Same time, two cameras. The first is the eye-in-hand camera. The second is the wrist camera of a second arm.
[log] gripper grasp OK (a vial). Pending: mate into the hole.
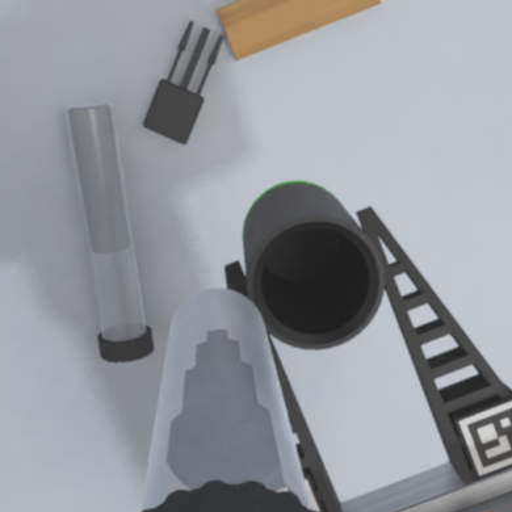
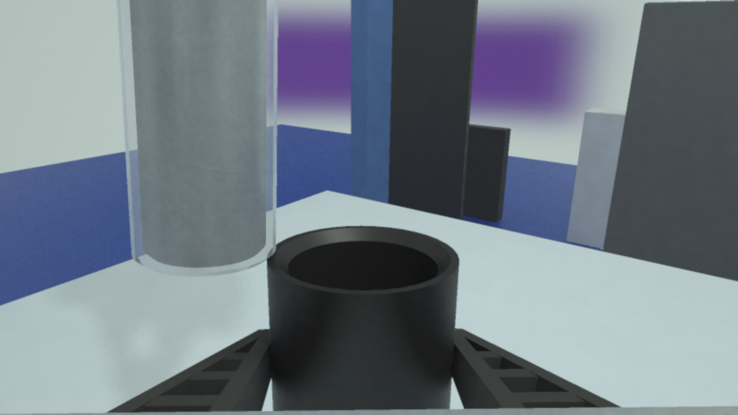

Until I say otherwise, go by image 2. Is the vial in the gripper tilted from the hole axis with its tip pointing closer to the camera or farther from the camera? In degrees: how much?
2° closer

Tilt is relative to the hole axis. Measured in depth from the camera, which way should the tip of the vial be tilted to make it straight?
Away from the camera

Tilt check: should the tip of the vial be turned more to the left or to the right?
right

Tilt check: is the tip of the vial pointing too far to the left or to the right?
left
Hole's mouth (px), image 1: [316, 284]
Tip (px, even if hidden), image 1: [217, 333]
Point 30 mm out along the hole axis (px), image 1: [331, 321]
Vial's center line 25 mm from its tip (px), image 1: [219, 364]
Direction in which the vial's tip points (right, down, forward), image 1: [-0.06, -0.28, 0.96]
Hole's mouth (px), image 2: [363, 253]
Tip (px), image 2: [206, 254]
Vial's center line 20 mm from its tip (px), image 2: [203, 130]
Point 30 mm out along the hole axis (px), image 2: [365, 69]
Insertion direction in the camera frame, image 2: [-0.01, 0.96, 0.26]
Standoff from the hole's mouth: 0.6 mm
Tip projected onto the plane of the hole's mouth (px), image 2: [207, 257]
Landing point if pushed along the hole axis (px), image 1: [217, 332]

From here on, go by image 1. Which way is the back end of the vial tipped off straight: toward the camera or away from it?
The back end is tipped toward the camera.

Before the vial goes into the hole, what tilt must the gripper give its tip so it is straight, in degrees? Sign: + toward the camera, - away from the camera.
+2°
